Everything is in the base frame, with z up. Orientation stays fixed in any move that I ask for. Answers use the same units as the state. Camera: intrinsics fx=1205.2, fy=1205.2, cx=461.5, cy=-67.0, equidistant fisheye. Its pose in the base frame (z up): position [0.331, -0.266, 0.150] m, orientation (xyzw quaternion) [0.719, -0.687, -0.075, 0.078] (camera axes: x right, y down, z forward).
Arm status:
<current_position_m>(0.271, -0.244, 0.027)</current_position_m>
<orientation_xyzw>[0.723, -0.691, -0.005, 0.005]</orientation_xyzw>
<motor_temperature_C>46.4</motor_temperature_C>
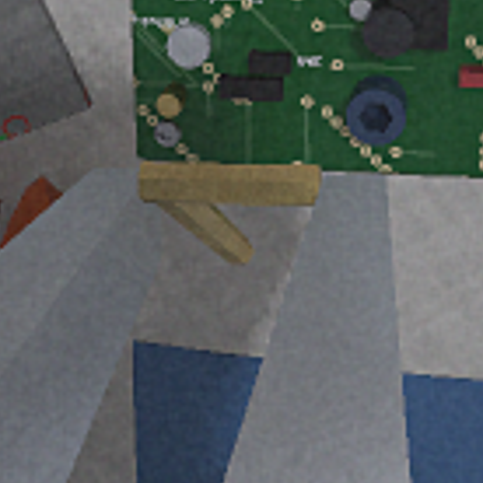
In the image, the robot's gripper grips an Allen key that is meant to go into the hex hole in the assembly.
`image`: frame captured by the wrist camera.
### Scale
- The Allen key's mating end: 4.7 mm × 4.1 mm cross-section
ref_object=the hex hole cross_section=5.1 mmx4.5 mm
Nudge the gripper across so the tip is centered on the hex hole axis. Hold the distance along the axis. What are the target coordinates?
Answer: (0.291, -0.263, 0.027)

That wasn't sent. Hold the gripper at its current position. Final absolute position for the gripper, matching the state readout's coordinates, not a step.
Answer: (0.271, -0.244, 0.027)
